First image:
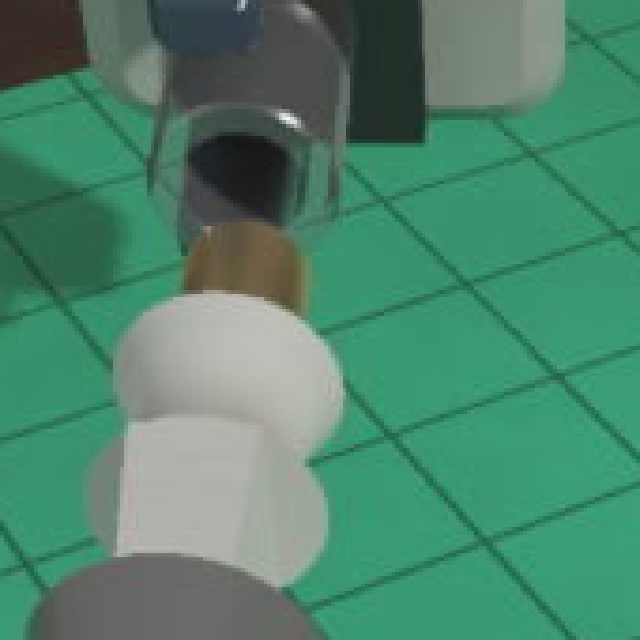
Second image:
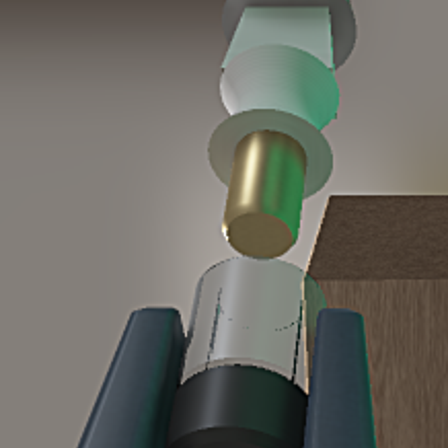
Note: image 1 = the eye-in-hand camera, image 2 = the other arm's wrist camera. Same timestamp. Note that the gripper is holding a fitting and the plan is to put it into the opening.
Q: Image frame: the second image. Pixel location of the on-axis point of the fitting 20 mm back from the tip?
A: x=275, y=123
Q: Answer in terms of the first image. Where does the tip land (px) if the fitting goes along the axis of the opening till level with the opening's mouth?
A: x=262, y=171
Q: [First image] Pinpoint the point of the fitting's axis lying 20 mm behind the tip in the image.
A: x=217, y=451
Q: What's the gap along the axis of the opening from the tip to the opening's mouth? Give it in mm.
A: 12 mm
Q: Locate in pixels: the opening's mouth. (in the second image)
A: x=261, y=300
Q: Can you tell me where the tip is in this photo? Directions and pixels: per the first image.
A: x=249, y=266
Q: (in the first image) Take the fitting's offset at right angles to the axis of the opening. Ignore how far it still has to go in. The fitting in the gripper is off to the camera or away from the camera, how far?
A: To the camera, 2 mm.
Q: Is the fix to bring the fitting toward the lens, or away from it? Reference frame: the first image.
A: Away from the lens, 2 mm.
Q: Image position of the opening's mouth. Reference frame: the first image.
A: x=243, y=189
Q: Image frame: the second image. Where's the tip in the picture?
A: x=259, y=236
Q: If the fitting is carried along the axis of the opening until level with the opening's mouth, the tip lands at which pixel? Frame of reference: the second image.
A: x=248, y=310
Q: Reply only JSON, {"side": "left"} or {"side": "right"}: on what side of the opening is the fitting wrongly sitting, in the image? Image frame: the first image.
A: {"side": "right"}
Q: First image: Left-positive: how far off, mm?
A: -1 mm
